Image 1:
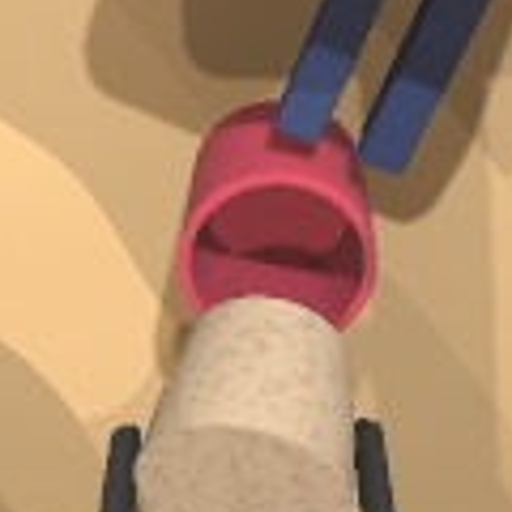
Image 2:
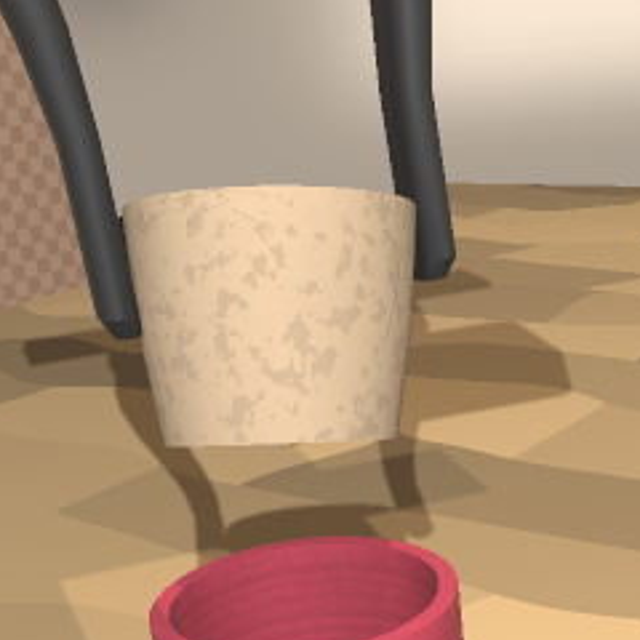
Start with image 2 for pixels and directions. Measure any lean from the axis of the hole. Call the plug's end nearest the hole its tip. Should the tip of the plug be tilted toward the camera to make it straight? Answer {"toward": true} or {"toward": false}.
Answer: {"toward": false}
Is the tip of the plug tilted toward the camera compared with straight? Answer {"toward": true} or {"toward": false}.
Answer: {"toward": true}
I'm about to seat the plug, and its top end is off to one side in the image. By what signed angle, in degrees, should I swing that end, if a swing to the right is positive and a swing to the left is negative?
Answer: -5°
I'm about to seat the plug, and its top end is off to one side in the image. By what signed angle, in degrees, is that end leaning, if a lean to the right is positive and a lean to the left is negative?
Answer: 5°
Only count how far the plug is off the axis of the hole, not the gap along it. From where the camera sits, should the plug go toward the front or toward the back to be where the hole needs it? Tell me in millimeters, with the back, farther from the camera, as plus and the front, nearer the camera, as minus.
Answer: -6.3 mm
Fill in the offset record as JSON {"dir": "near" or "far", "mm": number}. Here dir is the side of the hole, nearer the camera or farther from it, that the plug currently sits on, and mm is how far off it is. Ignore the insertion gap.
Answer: {"dir": "far", "mm": 6.3}
